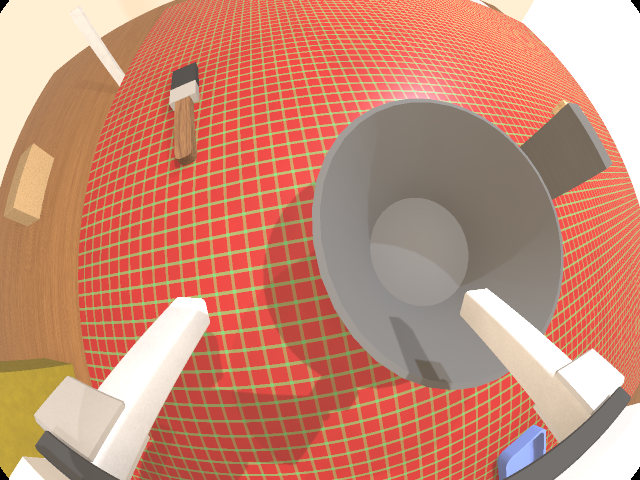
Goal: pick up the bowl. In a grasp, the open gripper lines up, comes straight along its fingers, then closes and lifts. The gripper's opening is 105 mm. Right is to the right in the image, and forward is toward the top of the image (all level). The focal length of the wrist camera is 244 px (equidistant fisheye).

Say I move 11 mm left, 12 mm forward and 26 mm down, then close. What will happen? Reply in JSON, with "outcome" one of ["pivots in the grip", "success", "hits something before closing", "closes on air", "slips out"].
{"outcome": "pivots in the grip"}

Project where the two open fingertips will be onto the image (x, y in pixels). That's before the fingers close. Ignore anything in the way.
(209, 284) and (414, 282)

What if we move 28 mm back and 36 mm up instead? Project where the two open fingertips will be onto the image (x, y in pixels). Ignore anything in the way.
(161, 411) and (517, 388)

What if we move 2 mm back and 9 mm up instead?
(198, 316) and (473, 307)
